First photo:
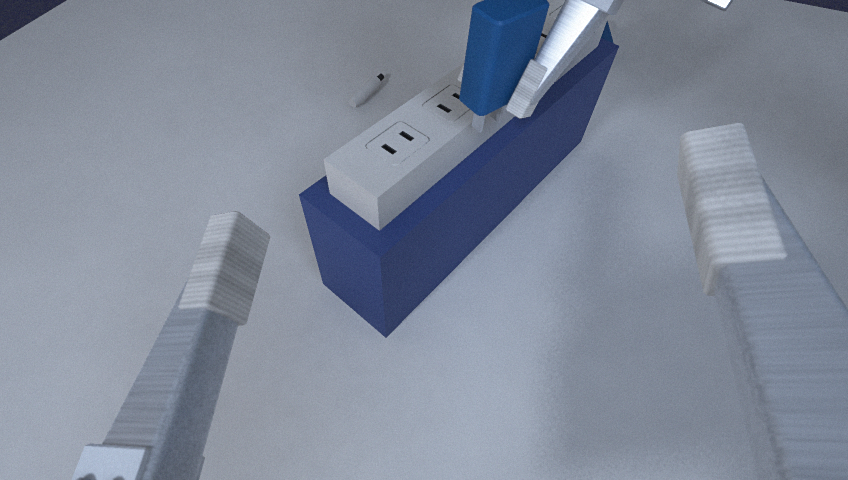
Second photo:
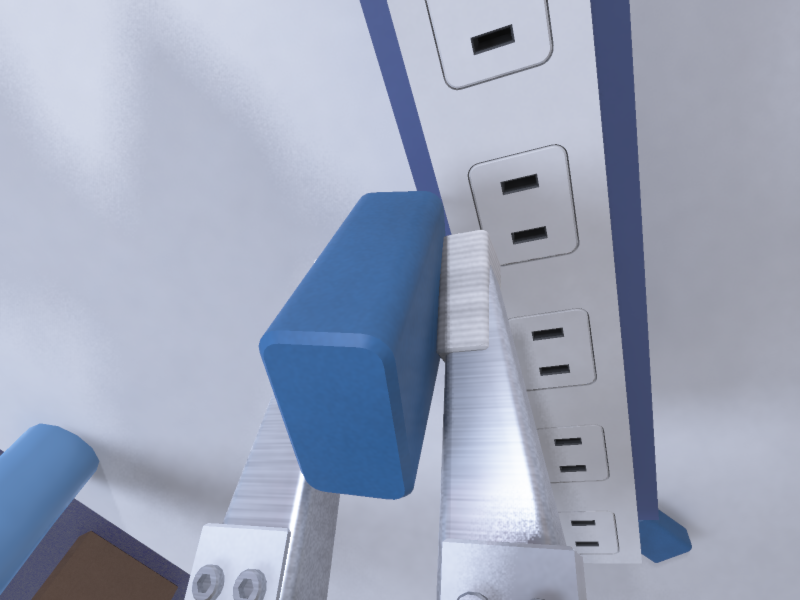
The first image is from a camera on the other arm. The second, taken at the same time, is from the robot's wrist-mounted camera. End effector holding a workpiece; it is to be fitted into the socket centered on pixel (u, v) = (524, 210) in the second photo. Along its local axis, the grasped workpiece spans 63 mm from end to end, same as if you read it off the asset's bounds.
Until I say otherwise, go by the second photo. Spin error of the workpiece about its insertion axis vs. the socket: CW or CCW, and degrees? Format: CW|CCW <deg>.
CW 11
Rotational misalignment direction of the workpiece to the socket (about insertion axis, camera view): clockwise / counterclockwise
clockwise
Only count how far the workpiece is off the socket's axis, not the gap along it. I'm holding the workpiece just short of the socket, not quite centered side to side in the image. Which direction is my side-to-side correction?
Rightward.
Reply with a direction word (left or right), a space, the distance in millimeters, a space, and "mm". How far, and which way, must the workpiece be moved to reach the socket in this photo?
right 23.6 mm
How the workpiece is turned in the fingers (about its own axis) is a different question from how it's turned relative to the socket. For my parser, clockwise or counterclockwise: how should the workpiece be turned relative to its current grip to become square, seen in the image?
counterclockwise
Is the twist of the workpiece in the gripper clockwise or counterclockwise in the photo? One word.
clockwise
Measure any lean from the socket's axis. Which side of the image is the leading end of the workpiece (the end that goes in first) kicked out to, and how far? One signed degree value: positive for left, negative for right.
-2°
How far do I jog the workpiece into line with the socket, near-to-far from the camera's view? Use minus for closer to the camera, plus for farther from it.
-6.0 mm
